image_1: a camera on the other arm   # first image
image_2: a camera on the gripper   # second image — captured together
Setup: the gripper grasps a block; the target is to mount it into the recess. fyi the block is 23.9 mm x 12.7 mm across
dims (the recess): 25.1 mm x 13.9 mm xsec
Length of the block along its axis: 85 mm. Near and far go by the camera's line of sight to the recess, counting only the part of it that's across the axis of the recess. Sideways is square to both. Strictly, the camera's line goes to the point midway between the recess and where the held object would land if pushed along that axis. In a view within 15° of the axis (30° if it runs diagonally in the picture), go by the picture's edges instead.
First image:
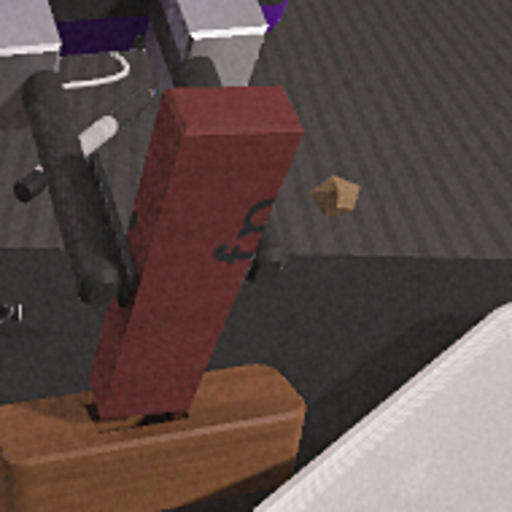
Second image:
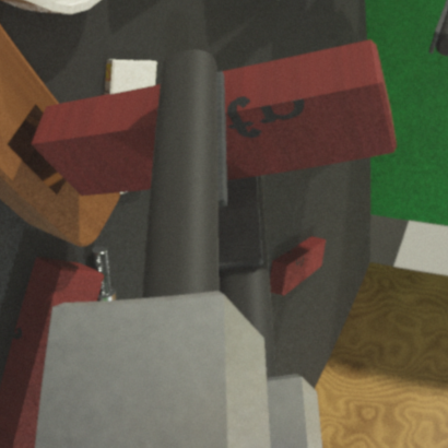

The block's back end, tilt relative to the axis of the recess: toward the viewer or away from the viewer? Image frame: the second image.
Away
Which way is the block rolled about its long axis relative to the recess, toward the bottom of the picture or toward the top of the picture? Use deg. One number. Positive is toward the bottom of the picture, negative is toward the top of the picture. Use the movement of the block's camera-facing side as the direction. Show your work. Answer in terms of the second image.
Across its tip, its midline runs from (55, 169) to (66, 137)
Matched to the recess, that would run from (55, 169) to (66, 136)
So it's rolled about 1° toward the top of the picture
Answer: -1
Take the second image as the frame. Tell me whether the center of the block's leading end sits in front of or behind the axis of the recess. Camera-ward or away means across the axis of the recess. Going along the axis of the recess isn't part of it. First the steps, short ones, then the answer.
The second image: tip at (61, 152), recess at (46, 151)
The first image: tip at (137, 397), recess at (136, 411)
Let g be the gap along the axis, d the offset away from the second image's camera, and s the offset downward in the second image
s ≈ -0.9 mm
In the second image it looks 4.0 mm out along the axis: 0.69 g + 0.72 d = 4.0
In the first image it looks 3.6 mm out along the axis: 0.83 g - 0.39 d + 0.4 s = 3.6
Solving: g = 5.1 mm, d = 0.7 mm
Answer: Behind
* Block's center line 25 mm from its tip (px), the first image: (160, 331)
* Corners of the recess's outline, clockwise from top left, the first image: (83, 404), (172, 390), (190, 418), (99, 433)
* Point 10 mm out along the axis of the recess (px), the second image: (71, 159)
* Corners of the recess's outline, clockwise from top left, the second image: (35, 103), (80, 157), (56, 195), (6, 144)
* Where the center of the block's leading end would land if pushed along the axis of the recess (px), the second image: (48, 148)
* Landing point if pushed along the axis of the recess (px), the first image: (137, 413)
